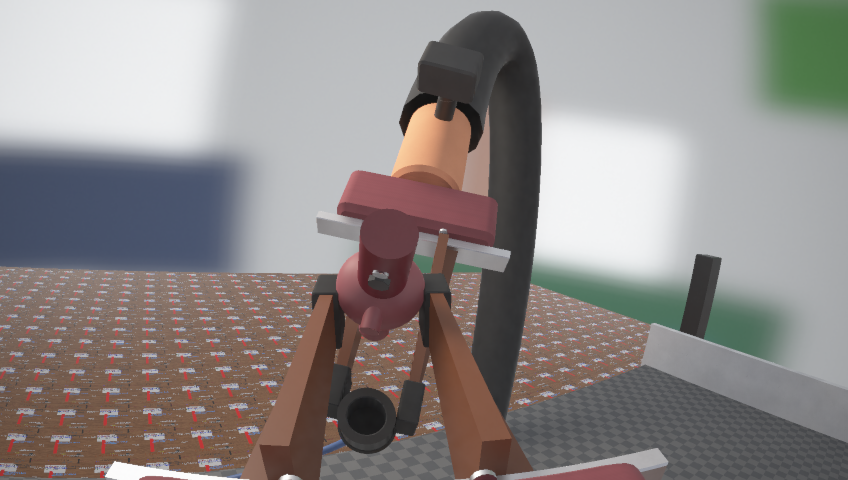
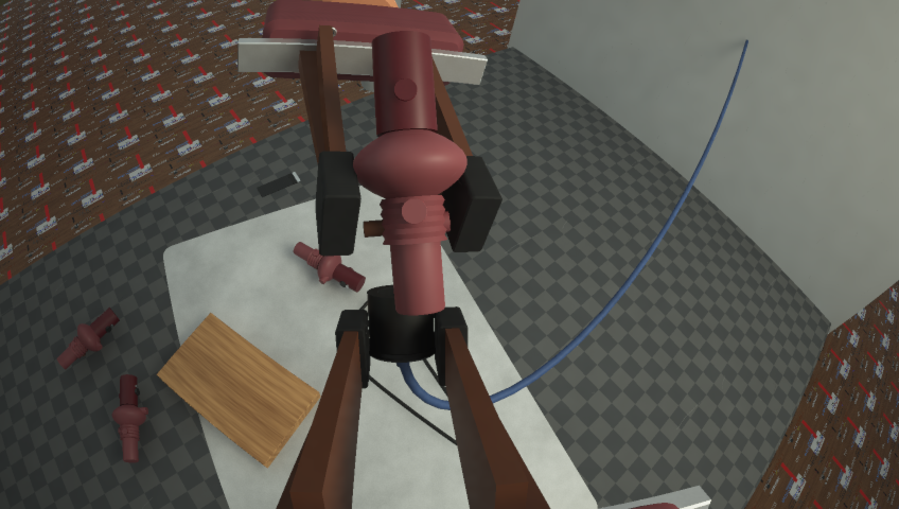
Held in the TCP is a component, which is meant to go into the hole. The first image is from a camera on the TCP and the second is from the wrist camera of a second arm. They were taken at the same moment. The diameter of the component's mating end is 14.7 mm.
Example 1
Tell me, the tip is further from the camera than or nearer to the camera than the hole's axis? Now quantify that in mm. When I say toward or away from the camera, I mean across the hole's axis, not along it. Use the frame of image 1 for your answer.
further, 40.7 mm

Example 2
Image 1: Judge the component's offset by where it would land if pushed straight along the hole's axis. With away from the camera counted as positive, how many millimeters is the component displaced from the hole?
40.7 mm

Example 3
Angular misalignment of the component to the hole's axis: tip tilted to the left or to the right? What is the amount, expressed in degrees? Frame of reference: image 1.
left, 3°

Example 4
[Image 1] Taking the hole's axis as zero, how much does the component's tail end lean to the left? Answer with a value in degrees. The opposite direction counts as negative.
-3

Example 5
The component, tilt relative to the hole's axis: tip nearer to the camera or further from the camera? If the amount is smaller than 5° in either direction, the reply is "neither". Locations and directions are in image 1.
neither

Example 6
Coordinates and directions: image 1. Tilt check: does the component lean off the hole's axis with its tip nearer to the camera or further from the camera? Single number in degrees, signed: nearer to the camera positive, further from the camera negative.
-3
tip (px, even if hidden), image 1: (374, 326)
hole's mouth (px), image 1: (366, 415)
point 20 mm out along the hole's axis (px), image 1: (365, 405)
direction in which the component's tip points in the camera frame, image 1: [-0.15, 0.51, 0.84]
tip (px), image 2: (420, 309)
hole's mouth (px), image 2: (400, 290)
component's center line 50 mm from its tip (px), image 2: (407, 138)
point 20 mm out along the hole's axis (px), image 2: (398, 237)
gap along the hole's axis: 2.5 mm
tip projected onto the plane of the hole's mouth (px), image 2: (420, 318)
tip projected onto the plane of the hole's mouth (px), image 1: (374, 328)
